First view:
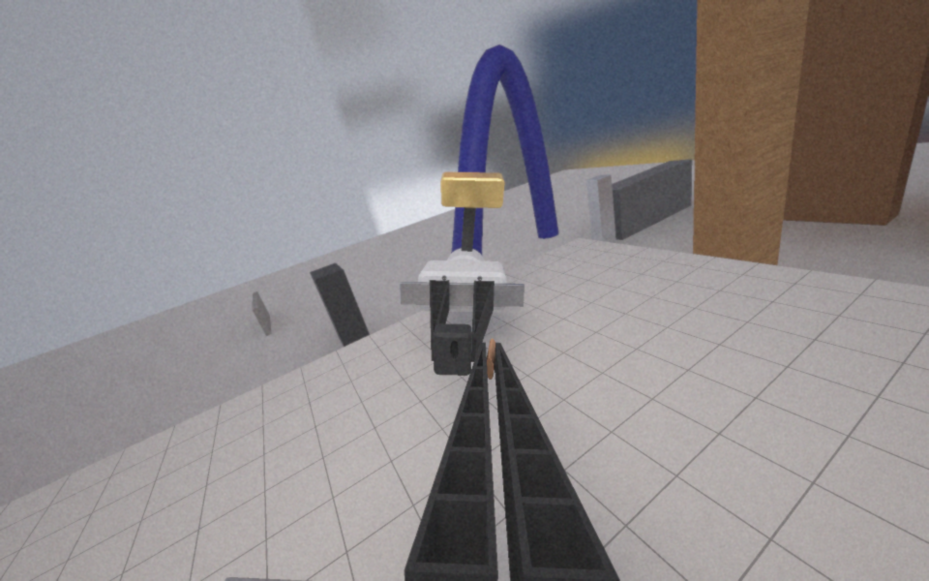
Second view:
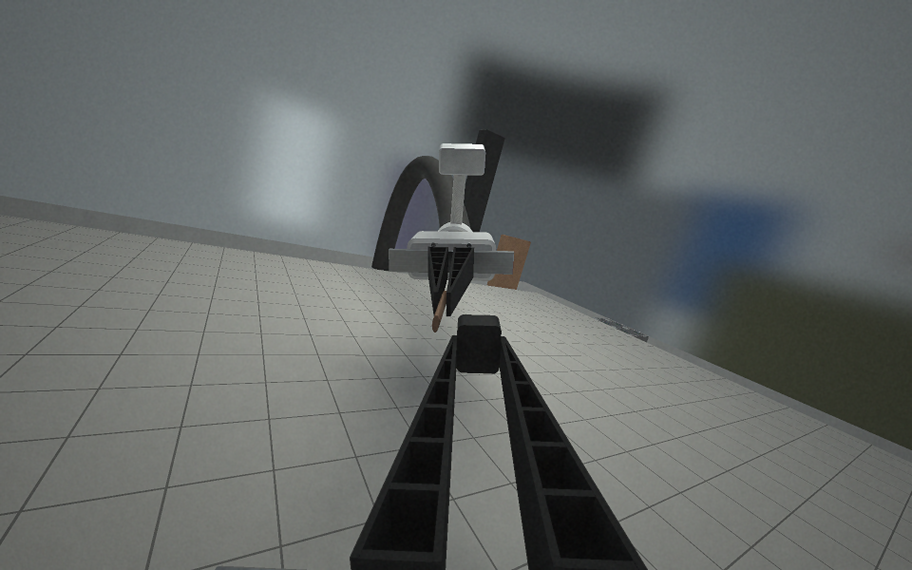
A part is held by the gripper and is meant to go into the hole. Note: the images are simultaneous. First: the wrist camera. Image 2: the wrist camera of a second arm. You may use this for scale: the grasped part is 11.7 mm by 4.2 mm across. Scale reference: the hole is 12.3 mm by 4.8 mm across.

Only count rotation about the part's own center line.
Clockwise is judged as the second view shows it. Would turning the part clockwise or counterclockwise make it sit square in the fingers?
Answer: Counterclockwise

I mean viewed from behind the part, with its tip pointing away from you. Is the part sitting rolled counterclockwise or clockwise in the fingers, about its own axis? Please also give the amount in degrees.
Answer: 6° counterclockwise

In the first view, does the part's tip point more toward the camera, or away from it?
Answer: Away
